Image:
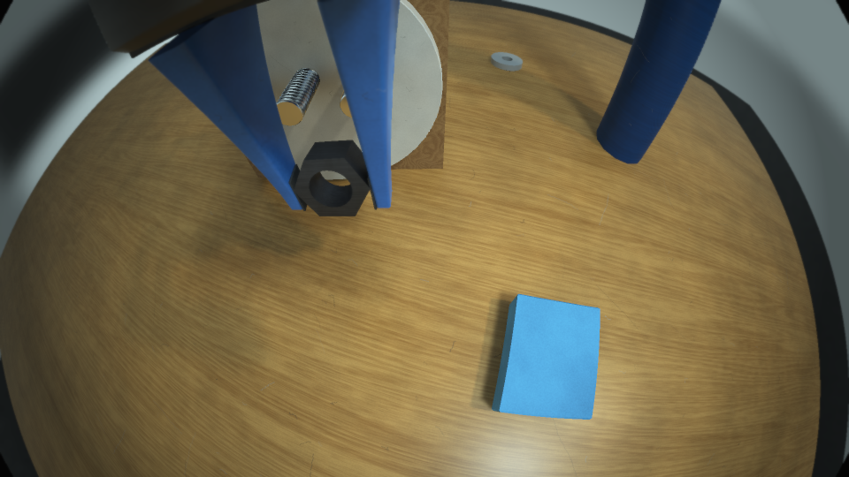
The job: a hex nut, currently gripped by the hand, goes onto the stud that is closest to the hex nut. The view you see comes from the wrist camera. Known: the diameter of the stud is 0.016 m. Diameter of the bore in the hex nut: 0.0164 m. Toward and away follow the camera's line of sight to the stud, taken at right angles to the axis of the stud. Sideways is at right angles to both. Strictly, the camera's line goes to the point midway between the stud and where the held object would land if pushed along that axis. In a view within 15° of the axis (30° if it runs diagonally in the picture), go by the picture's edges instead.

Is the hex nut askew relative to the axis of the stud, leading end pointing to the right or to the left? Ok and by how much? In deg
6 degrees right
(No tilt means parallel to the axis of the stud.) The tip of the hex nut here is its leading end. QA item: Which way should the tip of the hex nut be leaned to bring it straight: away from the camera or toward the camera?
The tip should be leaned 13° toward the camera.
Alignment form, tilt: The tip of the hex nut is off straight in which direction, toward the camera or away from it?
The tip is off straight by 13° away from the camera.
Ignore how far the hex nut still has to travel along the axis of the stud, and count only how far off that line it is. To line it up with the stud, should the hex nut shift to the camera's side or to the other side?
the camera's side
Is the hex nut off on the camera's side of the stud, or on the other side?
the other side
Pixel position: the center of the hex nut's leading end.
(339, 169)
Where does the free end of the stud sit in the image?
(356, 106)
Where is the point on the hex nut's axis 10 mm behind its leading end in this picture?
(332, 183)
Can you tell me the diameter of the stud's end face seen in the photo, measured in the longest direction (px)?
32
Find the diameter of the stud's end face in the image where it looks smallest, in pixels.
26
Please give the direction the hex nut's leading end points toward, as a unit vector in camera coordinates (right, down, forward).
[0.01, -0.72, 0.70]
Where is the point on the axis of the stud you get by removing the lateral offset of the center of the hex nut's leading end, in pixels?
(342, 154)
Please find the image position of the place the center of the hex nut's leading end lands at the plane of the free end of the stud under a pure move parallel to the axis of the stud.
(352, 120)
